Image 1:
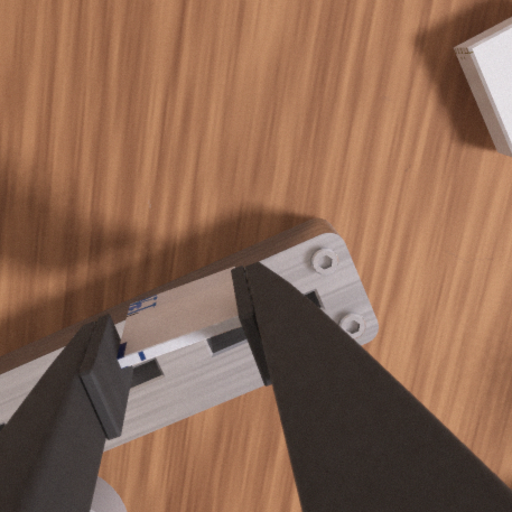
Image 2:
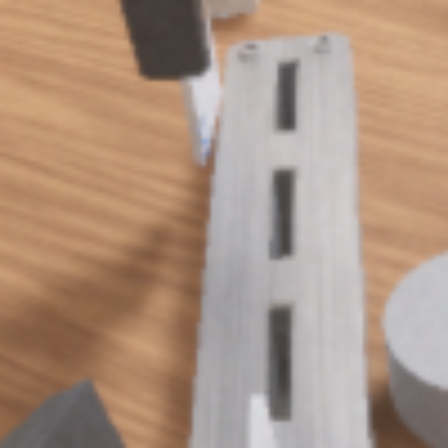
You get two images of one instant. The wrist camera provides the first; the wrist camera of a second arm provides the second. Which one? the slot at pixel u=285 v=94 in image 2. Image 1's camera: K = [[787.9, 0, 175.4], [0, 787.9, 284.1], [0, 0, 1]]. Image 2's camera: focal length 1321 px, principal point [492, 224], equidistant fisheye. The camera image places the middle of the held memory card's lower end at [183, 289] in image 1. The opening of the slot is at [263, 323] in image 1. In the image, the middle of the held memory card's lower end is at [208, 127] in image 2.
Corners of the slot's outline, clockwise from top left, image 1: [205, 338], [314, 291], [321, 308], [212, 354]
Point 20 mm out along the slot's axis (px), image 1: [271, 357]
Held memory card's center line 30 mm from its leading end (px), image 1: [181, 338]
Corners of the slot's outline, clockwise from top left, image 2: [277, 62], [296, 60], [294, 129], [273, 131]
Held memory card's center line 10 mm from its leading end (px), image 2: [201, 84]
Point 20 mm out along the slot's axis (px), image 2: [274, 10]
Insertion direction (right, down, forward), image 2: [0.02, 0.78, 0.63]
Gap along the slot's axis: 2.0 mm
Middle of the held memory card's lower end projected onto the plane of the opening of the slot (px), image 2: [210, 135]
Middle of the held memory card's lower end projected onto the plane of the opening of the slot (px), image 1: [183, 286]
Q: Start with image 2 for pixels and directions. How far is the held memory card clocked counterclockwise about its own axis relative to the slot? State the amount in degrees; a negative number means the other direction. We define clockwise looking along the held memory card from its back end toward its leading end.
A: -4
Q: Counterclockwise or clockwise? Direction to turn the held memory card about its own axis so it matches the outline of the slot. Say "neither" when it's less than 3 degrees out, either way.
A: Counterclockwise
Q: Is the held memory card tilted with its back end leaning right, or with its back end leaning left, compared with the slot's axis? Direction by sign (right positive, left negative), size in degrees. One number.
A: 0
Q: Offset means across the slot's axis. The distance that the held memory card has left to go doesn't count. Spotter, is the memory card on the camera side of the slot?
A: Yes
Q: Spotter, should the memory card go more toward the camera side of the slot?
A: No
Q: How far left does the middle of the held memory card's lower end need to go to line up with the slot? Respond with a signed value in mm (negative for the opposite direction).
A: -16.3
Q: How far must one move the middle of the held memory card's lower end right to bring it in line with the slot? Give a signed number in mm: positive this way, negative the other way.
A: 16.3
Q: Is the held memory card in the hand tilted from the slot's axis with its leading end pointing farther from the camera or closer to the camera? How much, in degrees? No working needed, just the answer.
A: 0 degrees
